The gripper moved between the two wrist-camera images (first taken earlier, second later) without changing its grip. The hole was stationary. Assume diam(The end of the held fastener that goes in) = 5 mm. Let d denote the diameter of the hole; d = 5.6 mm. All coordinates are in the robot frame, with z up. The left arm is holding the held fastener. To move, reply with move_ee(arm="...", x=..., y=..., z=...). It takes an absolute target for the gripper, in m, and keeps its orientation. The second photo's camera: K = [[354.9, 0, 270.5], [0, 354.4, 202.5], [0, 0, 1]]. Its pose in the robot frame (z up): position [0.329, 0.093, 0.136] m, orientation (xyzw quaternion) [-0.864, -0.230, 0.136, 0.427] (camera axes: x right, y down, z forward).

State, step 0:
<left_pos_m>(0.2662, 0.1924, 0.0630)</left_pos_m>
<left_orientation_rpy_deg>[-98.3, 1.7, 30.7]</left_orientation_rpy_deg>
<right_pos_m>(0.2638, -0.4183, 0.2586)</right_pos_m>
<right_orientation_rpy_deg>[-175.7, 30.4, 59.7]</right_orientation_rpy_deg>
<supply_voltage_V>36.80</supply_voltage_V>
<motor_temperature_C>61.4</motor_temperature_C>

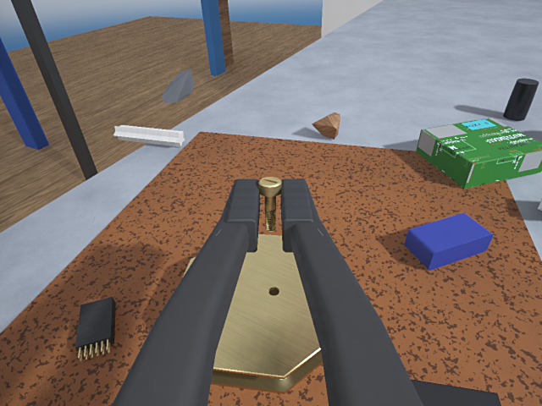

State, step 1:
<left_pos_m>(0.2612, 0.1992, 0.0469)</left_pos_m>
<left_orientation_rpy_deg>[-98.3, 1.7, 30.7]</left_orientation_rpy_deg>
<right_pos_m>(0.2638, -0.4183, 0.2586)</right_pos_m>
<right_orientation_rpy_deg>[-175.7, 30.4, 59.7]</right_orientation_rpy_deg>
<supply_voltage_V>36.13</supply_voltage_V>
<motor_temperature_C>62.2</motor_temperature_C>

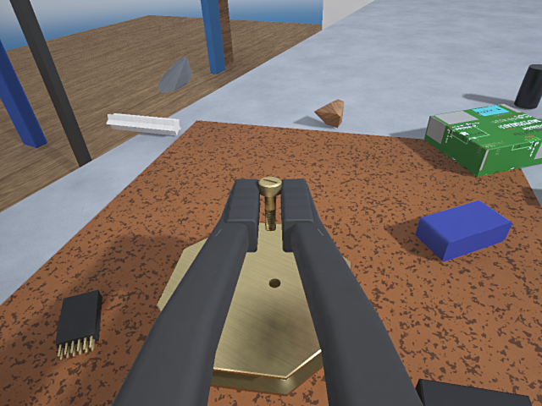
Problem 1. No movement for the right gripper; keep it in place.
move_ee(arm="right", x=0.2638, y=-0.4183, z=0.2586)

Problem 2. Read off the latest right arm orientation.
[-175.7, 30.4, 59.7]
